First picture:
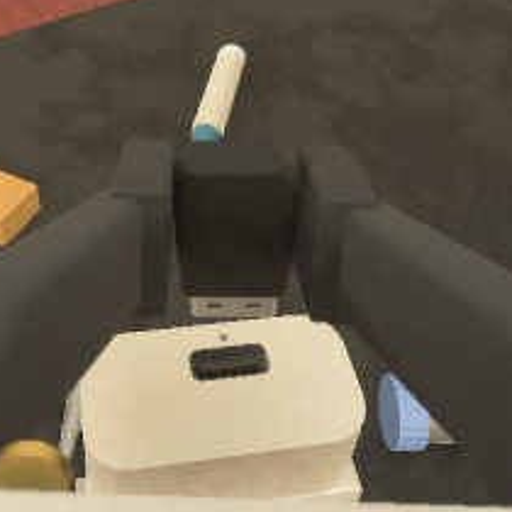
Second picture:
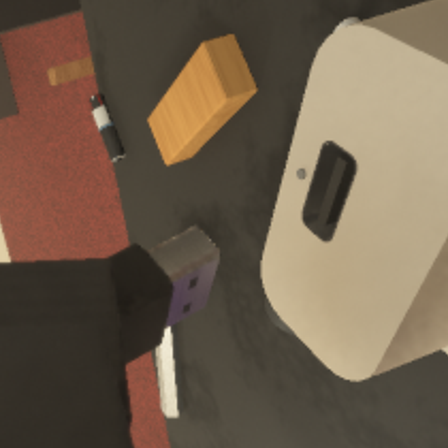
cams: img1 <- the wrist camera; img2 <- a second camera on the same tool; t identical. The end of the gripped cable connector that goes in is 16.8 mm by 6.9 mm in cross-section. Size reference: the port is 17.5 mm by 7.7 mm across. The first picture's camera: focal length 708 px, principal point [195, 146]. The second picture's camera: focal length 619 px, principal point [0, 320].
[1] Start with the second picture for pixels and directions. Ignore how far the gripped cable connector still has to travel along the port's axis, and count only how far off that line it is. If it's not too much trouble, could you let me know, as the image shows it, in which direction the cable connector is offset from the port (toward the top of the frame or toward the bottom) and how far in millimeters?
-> Toward the bottom of the frame, 5 mm
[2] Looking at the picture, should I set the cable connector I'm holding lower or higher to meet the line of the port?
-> higher
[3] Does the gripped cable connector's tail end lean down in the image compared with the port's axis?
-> yes
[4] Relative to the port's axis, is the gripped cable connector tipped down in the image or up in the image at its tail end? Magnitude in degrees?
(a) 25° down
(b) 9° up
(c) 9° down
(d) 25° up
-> c
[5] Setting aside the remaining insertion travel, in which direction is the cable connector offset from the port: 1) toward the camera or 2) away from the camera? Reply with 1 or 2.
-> 1
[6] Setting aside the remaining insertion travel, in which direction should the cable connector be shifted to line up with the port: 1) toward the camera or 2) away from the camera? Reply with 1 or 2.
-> 2
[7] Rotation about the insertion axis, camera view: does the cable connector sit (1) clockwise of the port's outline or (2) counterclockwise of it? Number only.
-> 1
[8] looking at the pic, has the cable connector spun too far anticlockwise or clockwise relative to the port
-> clockwise
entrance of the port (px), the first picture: [229, 361]
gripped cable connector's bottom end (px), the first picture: [233, 302]
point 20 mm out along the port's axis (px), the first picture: [235, 306]
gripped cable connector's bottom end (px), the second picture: [199, 268]
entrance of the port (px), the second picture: [327, 193]
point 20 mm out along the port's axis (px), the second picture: [225, 228]
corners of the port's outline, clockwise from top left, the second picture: [325, 138], [358, 161], [328, 244], [300, 220]
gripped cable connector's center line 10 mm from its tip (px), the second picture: [149, 296]
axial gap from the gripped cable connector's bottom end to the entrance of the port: 28 mm
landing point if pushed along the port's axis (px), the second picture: [343, 217]
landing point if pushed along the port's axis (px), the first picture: [225, 381]
